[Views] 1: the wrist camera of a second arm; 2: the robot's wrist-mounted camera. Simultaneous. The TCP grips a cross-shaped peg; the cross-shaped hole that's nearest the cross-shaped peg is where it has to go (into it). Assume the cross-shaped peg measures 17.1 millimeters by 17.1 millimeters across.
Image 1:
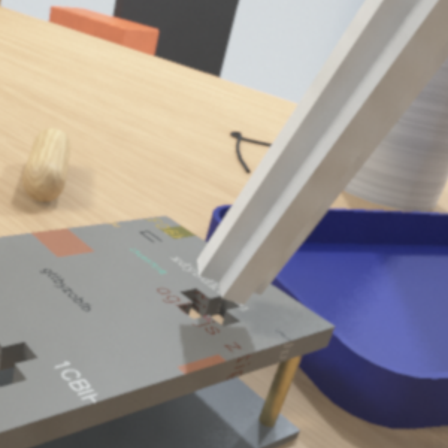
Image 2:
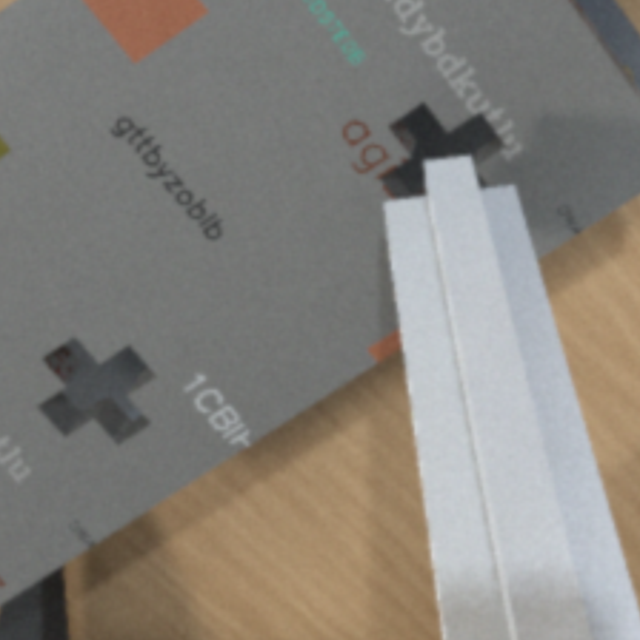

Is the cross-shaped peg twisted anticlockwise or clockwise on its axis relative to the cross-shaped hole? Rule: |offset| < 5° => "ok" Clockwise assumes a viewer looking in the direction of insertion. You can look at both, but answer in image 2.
clockwise
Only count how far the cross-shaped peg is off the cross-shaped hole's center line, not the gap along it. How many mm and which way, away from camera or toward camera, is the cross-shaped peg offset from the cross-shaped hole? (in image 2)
2.3 mm away from the camera.
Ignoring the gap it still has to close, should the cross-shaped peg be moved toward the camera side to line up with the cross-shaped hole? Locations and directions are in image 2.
Yes
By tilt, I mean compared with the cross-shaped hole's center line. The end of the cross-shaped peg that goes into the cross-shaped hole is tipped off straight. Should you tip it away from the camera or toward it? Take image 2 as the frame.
away
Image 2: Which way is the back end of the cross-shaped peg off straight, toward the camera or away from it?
Away from the camera, by 12°.
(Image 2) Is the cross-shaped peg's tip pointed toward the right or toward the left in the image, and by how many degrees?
Toward the left, 14°
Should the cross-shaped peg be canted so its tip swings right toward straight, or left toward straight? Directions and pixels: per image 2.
Right
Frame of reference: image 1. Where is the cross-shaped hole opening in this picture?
(209, 306)
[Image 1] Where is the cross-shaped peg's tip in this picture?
(228, 277)
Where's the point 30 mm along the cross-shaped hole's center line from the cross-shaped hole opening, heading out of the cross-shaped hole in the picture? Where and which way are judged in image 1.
(239, 202)
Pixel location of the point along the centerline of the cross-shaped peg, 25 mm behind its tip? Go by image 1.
(281, 203)
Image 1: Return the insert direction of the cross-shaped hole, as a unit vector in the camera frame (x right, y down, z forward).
[-0.15, 0.88, 0.45]
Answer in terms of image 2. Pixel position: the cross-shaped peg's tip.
(451, 211)
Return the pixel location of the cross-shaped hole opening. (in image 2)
(442, 162)
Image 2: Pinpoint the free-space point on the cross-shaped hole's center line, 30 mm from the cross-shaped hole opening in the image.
(421, 254)
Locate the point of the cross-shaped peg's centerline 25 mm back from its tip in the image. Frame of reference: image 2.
(478, 342)
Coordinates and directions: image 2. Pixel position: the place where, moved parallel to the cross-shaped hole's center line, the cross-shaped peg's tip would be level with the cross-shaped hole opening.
(456, 180)
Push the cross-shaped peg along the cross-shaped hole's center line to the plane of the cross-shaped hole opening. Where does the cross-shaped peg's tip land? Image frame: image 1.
(218, 313)
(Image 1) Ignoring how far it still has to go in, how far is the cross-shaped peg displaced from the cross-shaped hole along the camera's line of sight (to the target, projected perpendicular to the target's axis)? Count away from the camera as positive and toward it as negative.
-2.1 mm
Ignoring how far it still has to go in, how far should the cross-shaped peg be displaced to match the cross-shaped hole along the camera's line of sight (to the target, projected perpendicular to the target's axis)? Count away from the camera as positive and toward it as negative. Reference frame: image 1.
+2.1 mm
